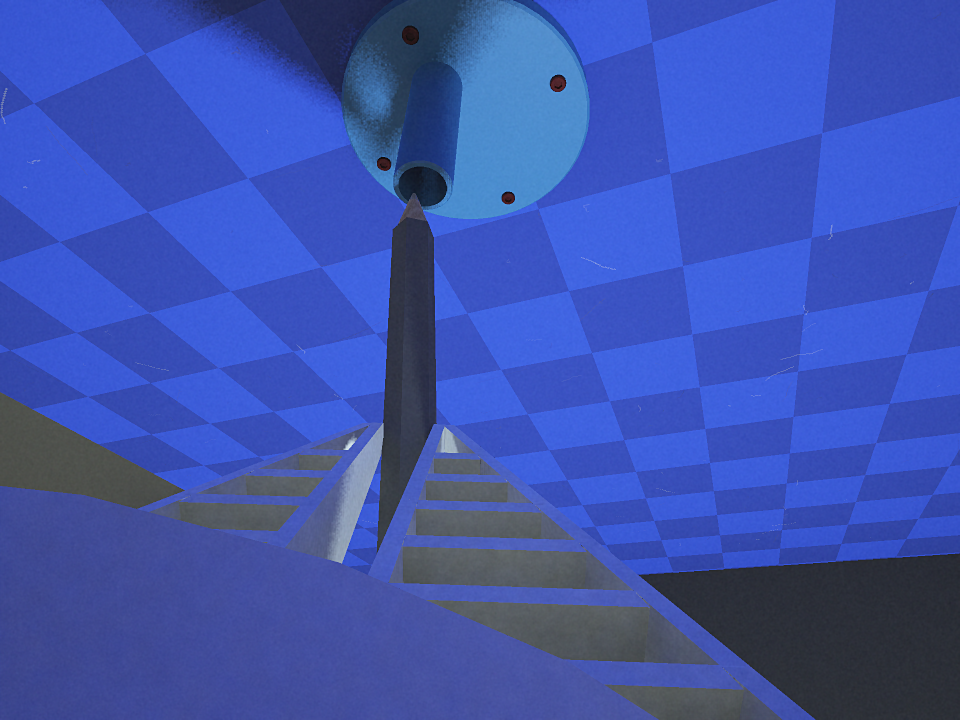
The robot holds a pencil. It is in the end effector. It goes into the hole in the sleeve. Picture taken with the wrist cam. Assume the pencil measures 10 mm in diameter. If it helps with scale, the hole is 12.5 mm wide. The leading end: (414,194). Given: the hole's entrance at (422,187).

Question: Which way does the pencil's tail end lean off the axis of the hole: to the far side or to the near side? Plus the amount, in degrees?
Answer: Near side, 3°

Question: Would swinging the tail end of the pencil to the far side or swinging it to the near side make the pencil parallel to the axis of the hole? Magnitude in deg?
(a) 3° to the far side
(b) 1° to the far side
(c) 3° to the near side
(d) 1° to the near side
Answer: a

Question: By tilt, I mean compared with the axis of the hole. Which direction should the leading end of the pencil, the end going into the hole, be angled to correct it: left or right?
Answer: right

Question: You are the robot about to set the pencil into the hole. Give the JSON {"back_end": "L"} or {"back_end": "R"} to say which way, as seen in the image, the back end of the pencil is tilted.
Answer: {"back_end": "R"}

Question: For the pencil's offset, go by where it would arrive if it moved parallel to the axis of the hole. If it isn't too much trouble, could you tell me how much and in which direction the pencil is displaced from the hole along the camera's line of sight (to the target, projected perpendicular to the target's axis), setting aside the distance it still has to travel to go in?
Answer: 0.9 mm away from the camera

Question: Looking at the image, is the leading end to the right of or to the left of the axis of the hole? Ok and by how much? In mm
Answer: Left, 1.9 mm

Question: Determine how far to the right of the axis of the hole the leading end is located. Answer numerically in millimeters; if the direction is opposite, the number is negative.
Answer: -1.9
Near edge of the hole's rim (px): (425,167)
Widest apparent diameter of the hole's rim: 49 px
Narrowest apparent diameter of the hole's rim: 39 px
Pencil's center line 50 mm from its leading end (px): (411,346)
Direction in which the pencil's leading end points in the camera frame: [-0.06, -0.79, 0.61]
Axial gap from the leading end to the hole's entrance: 2.3 mm
